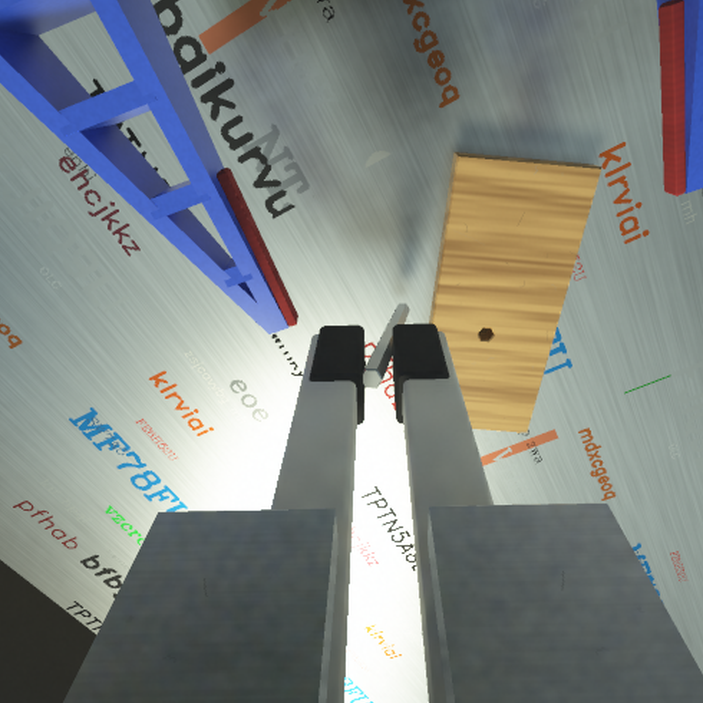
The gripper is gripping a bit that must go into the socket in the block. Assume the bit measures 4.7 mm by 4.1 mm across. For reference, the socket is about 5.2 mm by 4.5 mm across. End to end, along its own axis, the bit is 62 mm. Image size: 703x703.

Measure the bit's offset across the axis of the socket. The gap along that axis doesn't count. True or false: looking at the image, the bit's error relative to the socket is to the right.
False
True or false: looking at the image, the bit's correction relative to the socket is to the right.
True
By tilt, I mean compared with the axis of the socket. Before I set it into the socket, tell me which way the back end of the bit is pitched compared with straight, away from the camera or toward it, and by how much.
Toward the camera by 12.6°
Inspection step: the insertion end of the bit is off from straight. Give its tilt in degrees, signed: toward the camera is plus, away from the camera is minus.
-12.6°
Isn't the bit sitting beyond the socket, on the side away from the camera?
No
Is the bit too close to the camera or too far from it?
Too close
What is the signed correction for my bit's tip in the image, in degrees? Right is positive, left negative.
-4.5°
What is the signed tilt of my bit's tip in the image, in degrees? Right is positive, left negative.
4.5°
